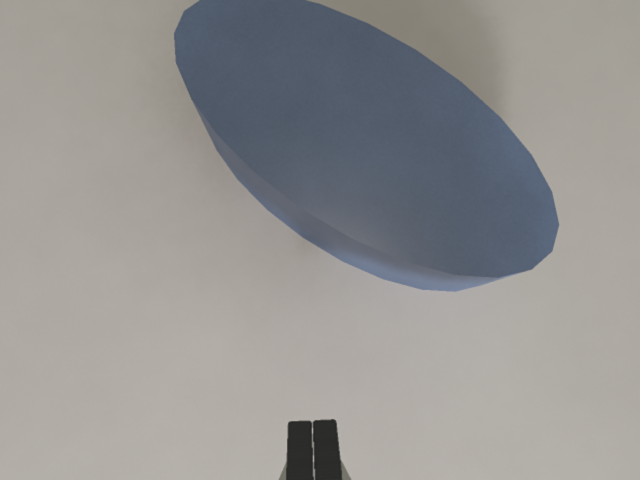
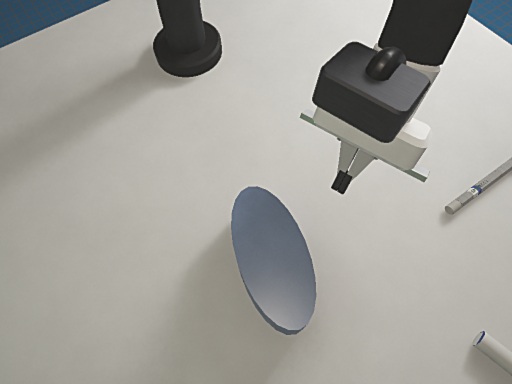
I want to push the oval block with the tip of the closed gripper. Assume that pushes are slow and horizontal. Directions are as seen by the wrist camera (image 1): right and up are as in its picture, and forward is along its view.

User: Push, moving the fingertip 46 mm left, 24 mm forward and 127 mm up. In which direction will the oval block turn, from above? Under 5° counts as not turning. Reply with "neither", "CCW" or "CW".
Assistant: CW
